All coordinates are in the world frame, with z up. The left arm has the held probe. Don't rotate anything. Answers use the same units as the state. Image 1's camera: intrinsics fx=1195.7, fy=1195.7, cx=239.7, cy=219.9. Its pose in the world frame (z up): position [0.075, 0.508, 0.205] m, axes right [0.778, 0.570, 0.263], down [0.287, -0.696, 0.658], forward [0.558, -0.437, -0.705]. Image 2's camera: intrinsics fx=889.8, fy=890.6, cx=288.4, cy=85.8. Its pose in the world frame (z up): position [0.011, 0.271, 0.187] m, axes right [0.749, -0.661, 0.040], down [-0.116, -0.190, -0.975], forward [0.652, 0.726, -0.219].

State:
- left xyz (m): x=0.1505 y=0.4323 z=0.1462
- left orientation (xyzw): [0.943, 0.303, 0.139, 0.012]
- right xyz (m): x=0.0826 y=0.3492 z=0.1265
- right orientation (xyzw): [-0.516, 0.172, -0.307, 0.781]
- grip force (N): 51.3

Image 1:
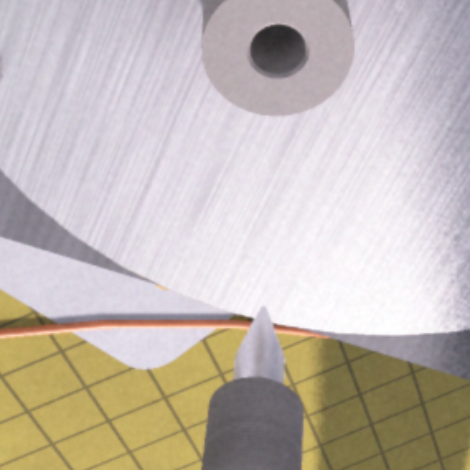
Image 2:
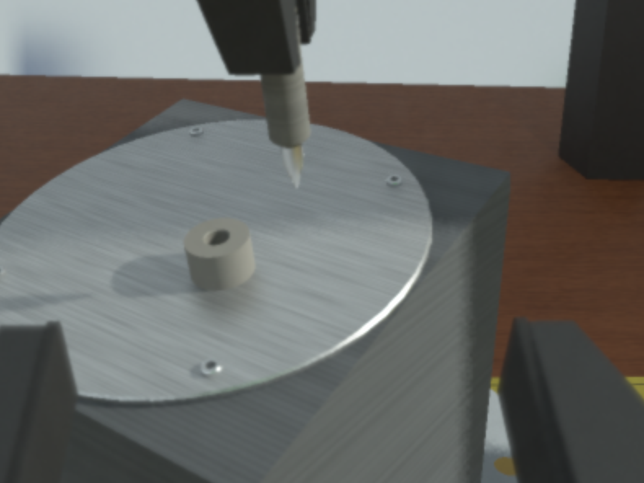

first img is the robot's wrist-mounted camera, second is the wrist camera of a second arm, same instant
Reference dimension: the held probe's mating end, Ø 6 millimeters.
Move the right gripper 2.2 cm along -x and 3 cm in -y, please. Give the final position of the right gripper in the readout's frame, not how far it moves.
x=0.0606 y=0.3192 z=0.1265
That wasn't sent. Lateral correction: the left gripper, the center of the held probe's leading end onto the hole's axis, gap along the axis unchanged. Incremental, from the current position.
x=-0.0132 y=0.0225 z=-0.0022
